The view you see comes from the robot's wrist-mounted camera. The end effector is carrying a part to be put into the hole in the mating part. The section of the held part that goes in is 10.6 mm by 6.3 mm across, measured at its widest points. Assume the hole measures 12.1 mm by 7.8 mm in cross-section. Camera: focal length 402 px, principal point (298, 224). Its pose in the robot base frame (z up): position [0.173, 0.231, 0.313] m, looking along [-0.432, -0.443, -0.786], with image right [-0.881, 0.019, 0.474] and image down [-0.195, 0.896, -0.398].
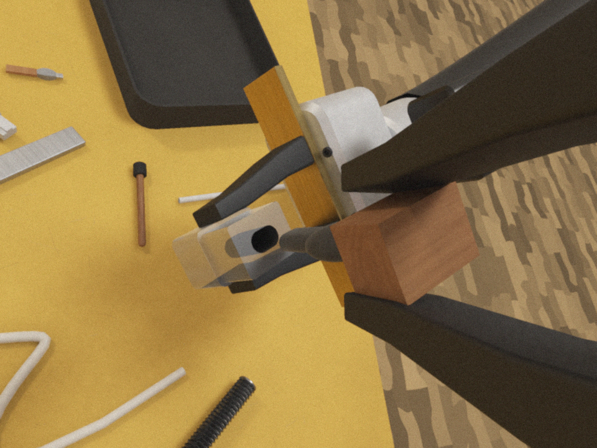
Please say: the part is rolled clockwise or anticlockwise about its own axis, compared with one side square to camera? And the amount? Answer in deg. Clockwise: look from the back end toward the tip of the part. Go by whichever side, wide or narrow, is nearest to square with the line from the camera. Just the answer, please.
anticlockwise, 25°
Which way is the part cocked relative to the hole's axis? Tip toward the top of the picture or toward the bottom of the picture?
up
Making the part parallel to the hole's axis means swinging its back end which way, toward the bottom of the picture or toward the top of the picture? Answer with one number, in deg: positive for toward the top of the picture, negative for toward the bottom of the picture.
5
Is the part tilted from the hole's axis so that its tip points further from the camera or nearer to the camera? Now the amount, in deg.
further, 14°
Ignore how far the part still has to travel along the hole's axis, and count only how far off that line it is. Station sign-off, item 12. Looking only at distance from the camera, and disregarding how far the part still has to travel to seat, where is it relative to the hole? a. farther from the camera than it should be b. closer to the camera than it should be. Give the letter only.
a
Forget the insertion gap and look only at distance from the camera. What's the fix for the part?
Move it toward the camera.
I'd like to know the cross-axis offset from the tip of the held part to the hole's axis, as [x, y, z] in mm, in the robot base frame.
[6.6, 0.7, 1.3]
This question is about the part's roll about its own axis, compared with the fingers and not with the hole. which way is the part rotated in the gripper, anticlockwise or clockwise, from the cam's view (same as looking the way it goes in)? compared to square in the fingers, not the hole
anticlockwise
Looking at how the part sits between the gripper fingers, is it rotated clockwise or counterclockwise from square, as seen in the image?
Counterclockwise
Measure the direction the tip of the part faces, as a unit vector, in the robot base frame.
[0.02, -0.37, -0.93]
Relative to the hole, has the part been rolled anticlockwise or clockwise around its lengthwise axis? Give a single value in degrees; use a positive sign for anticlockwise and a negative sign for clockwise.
-2
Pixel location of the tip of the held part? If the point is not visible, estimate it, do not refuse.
(291, 239)
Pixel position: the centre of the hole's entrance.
(265, 238)
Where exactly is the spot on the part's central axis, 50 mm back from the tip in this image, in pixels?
(388, 240)
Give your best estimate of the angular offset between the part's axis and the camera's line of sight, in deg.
27°
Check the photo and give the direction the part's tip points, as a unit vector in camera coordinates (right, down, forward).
[-0.46, 0.03, 0.89]
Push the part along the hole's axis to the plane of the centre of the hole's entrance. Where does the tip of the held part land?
(280, 241)
